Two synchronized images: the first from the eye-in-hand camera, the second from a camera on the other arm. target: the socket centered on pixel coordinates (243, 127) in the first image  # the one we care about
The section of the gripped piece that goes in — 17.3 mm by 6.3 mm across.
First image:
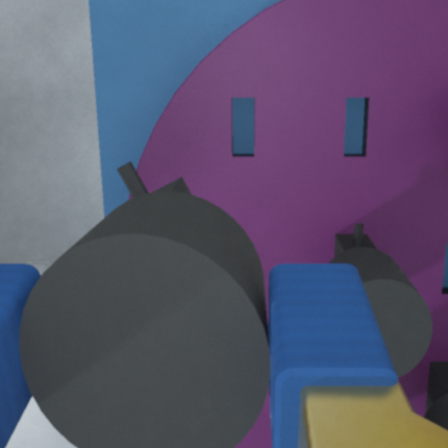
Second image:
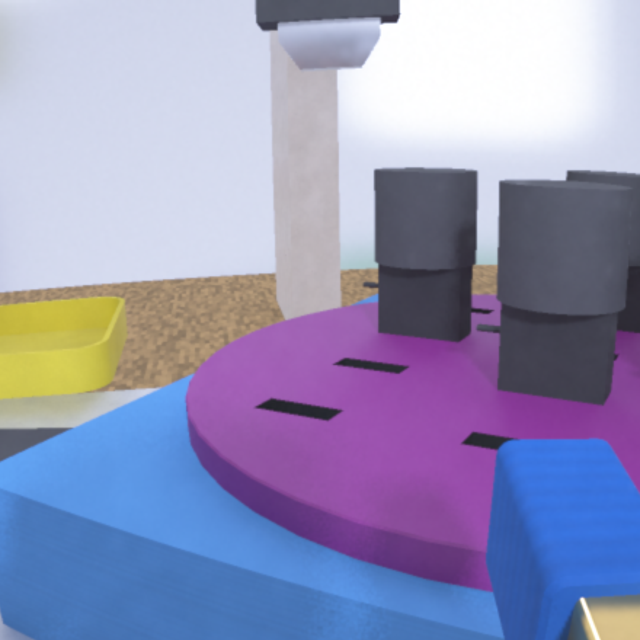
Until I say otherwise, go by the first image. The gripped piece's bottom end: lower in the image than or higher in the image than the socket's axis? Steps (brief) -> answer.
Leading end at [193, 235], socket at [243, 127]
Gap along the axis ≈ 67.3 mm
Pushed straight in, it lands at [214, 173]
Its miss has a component of 45.8 px down in the image
Scale that way ≈ 3.25 px/mm
Offset = 45.8 / 3.25 = 14.1 mm
So: lower

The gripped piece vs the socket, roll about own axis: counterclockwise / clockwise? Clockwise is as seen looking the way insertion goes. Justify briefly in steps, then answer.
Across its leading end, its midline runs from [180, 212] to [206, 258]
Matched to the socket, that would run from [193, 209] to [194, 261]
So it's rolled about 27° counterclockwise
So: counterclockwise

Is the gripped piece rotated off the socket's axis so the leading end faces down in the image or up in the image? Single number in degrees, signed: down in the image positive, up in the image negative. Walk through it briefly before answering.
Leading end at [193, 235]
50 mm back along its center line: [151, 344]
If it were straight, that would be at [152, 361]
The difference has a component of 17.3 px up in the image
At about 7.9 px/mm, that's 17.3 / 7.9 = 2.2 mm
Its back end leans asin(2.2 / 50) = 3° that way, so its leading end points down in the image
So: 3

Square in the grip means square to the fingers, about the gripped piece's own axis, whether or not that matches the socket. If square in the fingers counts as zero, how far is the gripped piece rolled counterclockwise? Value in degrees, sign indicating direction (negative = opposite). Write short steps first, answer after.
Across its leading end, its midline runs from [180, 212] to [206, 258]
Square in the fingers, that would run from [193, 209] to [194, 261]
So it's rolled about 27° counterclockwise
So: 27

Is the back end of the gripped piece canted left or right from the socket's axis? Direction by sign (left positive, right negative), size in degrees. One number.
0
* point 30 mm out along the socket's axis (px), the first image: [241, 140]
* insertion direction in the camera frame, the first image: [0.00, -0.28, 0.96]
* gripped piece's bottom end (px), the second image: [331, 68]
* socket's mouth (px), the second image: [298, 408]
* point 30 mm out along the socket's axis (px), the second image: [293, 265]
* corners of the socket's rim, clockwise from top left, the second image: [253, 407], [271, 397], [344, 410], [328, 420]
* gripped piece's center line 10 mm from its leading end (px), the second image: [328, 13]
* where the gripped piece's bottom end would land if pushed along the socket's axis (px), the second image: [337, 434]

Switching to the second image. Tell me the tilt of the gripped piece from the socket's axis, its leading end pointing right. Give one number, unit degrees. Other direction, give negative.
2

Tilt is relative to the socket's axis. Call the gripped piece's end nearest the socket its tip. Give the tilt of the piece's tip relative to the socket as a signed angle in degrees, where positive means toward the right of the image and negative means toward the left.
+2°
